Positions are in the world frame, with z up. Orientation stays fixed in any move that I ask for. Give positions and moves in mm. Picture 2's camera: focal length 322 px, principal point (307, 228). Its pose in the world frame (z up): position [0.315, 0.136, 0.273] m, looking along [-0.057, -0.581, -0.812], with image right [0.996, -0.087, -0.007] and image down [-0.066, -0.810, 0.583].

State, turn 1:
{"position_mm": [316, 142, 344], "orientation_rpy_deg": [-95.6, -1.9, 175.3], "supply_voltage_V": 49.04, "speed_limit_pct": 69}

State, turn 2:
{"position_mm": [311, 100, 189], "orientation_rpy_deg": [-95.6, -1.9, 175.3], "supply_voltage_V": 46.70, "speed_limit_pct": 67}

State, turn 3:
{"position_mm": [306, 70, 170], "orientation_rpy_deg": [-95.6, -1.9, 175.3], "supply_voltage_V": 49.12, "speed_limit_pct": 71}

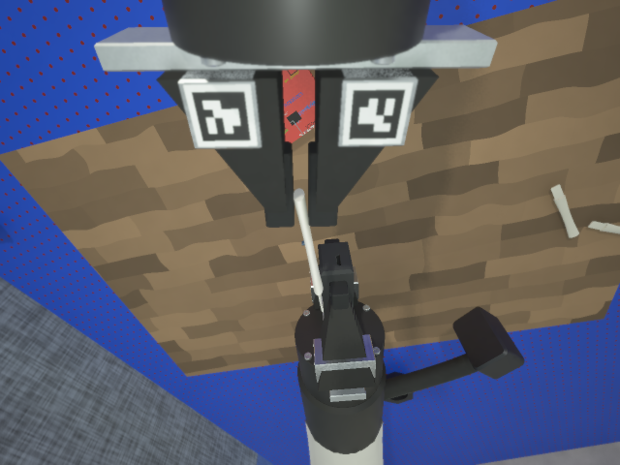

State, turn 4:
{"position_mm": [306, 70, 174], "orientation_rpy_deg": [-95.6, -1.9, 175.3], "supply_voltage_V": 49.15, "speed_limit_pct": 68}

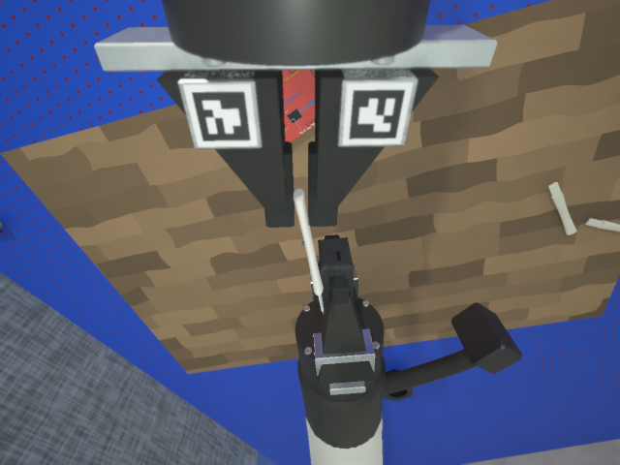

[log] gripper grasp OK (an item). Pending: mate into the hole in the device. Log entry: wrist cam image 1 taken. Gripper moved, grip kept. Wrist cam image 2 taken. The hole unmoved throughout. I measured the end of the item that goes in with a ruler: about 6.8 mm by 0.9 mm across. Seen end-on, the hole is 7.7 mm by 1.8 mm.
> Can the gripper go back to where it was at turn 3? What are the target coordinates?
[306, 70, 170]
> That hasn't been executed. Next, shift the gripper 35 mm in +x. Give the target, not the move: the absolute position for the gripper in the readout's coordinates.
[341, 70, 174]
